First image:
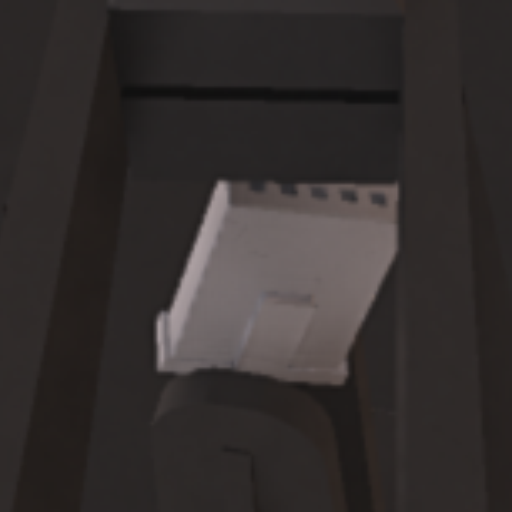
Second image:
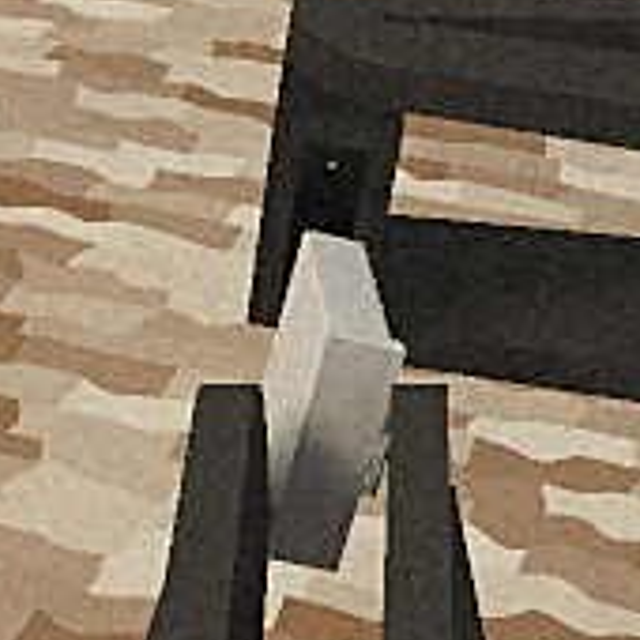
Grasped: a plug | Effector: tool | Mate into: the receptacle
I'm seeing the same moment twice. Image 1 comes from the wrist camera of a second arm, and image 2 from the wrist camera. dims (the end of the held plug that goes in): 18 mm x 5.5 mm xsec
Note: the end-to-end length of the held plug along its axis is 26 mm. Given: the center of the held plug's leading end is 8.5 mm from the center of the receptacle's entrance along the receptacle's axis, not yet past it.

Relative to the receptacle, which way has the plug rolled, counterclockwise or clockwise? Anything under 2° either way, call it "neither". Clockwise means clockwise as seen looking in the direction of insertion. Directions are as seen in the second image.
clockwise
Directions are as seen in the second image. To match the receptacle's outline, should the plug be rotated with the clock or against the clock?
against
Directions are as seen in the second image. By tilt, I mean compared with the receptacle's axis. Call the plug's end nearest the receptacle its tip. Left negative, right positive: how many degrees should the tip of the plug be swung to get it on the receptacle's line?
7°
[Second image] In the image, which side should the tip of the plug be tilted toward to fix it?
Right
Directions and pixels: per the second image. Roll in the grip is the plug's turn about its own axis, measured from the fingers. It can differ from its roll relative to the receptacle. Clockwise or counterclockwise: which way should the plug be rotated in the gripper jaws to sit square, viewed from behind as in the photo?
Counterclockwise
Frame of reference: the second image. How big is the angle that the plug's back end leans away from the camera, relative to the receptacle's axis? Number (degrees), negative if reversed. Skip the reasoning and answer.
-16
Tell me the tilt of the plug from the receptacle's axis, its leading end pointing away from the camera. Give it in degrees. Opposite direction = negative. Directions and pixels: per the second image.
16
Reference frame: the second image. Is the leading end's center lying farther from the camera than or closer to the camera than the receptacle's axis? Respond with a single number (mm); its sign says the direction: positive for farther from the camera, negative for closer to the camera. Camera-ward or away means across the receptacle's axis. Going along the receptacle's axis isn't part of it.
5
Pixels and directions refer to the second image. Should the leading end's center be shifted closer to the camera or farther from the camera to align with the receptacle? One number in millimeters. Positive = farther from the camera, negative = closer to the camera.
-5
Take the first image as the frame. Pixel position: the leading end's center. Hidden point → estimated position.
(318, 192)
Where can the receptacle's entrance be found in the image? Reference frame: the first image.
(267, 134)
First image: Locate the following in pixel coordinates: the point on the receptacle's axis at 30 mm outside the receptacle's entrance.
(275, 316)
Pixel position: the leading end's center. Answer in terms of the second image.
(308, 329)
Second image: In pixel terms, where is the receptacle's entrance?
(321, 230)
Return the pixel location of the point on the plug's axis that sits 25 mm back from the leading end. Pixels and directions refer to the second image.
(332, 453)
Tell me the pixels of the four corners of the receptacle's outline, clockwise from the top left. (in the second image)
(302, 139), (368, 150), (339, 315), (277, 305)
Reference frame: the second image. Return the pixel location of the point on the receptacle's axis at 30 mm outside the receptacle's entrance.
(296, 451)
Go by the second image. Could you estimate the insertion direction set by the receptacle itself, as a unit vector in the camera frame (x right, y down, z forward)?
[0.02, -0.69, 0.72]
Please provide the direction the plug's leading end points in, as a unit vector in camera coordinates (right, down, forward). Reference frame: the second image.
[-0.13, -0.48, 0.87]
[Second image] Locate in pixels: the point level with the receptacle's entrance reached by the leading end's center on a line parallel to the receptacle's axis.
(315, 272)
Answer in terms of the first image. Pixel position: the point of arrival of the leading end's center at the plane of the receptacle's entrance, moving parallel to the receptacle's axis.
(318, 135)
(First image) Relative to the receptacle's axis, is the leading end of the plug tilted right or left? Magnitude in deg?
right, 17°
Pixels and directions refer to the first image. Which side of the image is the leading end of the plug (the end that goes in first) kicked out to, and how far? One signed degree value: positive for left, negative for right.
-17°
